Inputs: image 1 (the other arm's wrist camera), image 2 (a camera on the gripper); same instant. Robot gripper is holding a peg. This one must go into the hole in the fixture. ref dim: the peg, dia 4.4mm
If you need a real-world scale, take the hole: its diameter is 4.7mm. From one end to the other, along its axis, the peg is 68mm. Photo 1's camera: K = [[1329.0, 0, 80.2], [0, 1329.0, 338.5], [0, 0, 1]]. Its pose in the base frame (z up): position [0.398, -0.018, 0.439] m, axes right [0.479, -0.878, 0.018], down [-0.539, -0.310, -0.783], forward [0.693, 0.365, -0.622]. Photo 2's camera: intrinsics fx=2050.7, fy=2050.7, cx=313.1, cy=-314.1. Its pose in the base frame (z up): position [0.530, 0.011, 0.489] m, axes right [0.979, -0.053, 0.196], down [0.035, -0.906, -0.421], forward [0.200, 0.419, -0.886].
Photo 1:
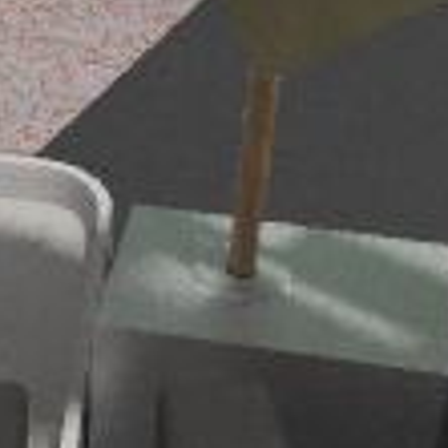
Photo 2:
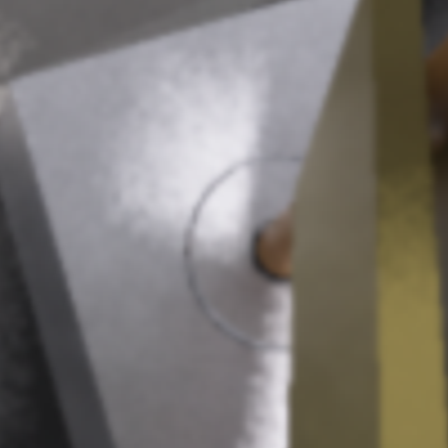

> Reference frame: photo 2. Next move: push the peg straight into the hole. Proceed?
Yes. It's lined up and straight, so push it straight in.
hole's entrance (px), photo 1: (242, 267)
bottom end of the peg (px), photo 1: (242, 266)
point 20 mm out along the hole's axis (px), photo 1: (255, 158)
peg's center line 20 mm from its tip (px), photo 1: (254, 156)
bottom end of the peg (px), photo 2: (283, 248)
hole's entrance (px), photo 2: (282, 249)
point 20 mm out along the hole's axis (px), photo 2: (330, 202)
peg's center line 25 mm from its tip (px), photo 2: (347, 187)
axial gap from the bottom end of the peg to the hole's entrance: 0.2 mm
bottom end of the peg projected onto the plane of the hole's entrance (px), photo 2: (283, 248)
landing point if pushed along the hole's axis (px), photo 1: (242, 267)
